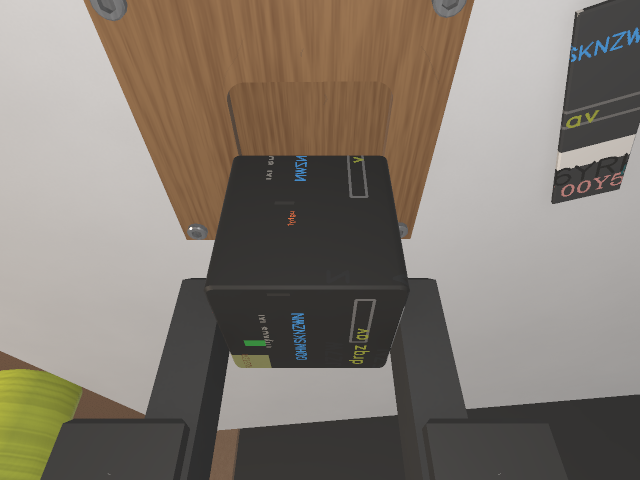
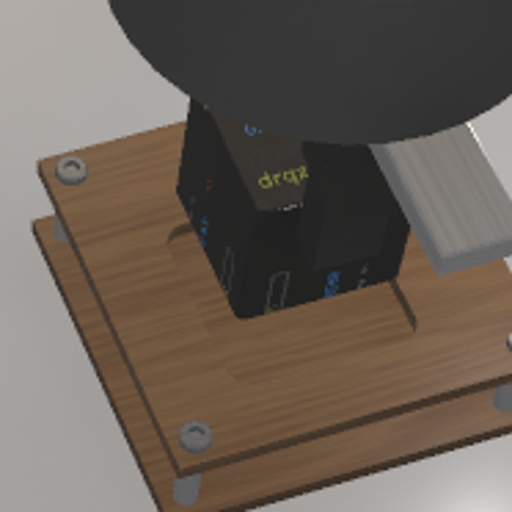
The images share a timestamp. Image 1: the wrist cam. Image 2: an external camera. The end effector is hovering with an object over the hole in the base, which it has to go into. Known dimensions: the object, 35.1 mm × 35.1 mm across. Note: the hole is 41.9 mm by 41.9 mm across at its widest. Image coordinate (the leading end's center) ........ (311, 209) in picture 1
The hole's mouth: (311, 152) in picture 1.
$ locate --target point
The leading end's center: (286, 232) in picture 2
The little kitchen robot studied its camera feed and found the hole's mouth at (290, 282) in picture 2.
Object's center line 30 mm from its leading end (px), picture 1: (309, 311)
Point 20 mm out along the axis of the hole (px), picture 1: (310, 201)
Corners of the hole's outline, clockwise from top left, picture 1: (223, 82), (395, 81), (377, 204), (249, 205)
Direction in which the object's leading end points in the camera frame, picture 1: [0.00, -0.77, 0.64]
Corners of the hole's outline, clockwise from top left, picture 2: (159, 230), (343, 180), (425, 336), (235, 390)
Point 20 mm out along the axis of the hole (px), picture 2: (303, 224)
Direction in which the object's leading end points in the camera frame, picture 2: [-0.01, 0.55, 0.84]
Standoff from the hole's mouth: 19.0 mm
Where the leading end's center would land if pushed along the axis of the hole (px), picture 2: (274, 287)
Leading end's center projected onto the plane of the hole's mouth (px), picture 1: (312, 162)
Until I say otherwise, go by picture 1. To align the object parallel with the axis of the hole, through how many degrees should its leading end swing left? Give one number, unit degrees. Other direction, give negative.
0
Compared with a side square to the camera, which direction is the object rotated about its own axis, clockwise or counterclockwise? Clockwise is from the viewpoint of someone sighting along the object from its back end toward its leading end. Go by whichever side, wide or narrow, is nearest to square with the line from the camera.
Counterclockwise
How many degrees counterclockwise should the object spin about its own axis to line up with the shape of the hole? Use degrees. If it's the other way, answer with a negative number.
1
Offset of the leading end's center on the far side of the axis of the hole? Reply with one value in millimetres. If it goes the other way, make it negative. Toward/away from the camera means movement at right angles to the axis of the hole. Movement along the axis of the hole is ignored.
3.6
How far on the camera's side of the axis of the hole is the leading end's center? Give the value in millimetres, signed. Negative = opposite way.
-3.6
